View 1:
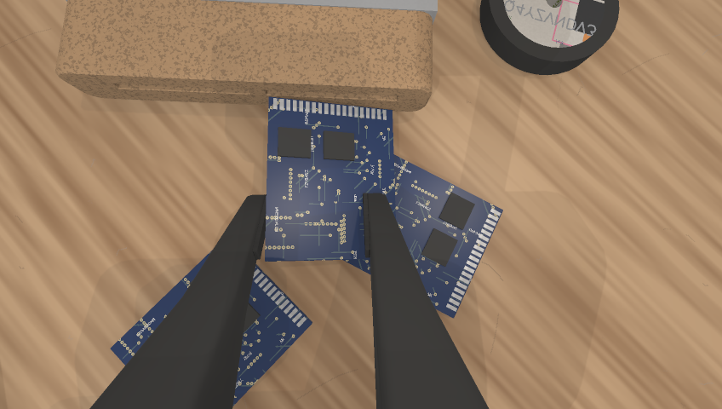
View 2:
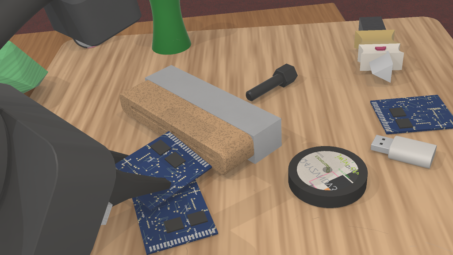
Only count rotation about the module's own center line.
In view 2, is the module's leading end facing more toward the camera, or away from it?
away
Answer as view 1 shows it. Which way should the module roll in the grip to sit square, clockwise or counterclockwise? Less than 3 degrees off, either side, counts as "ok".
counterclockwise
